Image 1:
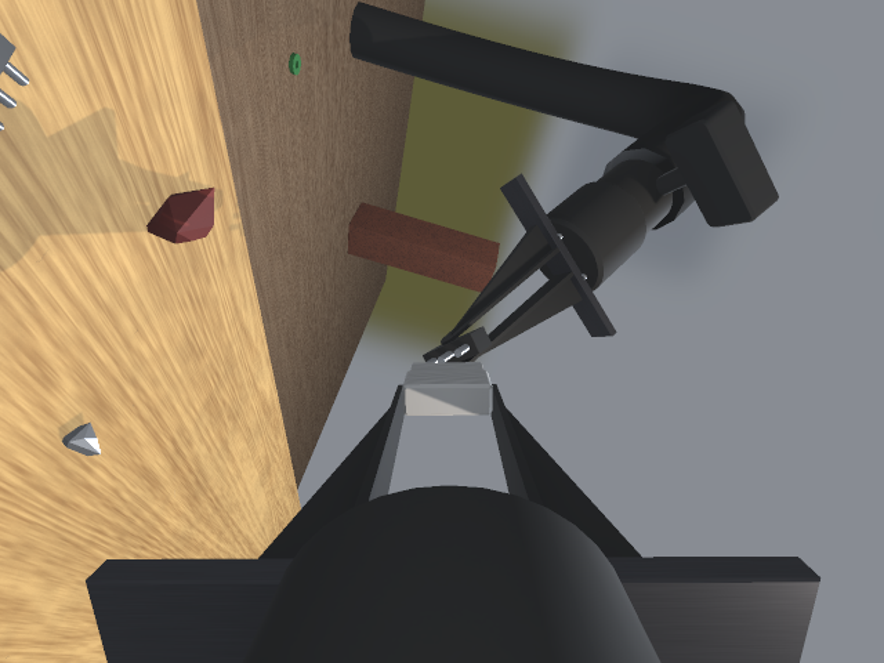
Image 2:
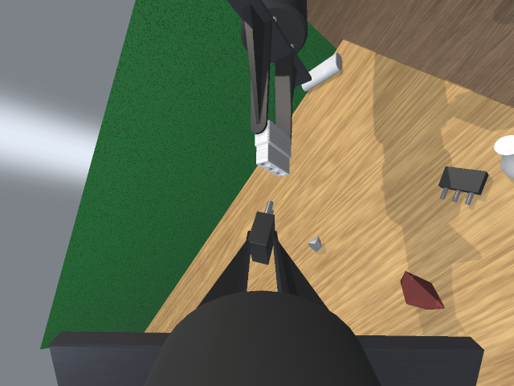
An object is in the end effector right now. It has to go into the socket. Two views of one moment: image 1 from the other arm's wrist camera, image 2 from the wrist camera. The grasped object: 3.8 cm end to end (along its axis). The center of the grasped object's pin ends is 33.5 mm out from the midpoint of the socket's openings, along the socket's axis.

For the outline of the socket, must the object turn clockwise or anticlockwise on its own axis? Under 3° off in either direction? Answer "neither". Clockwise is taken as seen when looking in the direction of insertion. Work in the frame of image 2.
anticlockwise

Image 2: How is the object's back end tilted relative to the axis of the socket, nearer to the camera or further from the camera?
nearer

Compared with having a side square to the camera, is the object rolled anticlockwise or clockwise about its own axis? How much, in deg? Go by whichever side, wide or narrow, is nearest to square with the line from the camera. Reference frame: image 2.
anticlockwise, 10°

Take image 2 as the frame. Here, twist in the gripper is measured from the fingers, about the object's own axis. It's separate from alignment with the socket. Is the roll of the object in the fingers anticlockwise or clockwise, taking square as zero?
anticlockwise

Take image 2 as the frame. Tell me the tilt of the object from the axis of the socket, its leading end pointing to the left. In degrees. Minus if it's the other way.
-13

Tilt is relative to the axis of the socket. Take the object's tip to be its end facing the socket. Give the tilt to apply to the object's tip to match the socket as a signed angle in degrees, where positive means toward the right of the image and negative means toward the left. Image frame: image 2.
-13°

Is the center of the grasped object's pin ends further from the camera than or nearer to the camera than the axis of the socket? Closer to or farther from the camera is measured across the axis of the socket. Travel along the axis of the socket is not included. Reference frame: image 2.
further
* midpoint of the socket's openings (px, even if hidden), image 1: (447, 373)
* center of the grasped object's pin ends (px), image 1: (440, 360)
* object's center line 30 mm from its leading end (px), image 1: (459, 347)
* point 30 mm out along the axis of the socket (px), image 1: (446, 355)
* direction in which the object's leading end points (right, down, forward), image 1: [-0.41, 0.21, -0.89]
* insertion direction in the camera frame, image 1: [-0.01, 0.24, -0.97]
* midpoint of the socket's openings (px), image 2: (273, 169)
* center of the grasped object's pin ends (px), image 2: (271, 210)
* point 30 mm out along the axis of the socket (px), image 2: (273, 205)
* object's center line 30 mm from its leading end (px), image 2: (261, 244)
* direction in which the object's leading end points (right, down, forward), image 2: [0.27, -0.79, 0.55]
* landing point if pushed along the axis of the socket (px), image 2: (271, 171)
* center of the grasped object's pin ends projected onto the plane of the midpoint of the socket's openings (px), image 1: (440, 380)

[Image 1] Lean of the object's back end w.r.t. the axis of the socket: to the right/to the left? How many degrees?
right, 24°

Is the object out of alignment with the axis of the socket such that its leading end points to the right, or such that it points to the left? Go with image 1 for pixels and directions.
left
